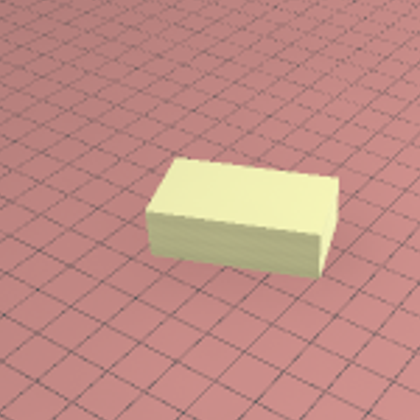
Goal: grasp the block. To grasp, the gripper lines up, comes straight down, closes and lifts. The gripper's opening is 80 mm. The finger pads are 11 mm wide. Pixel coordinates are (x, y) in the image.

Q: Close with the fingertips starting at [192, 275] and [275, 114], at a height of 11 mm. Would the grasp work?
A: Yes
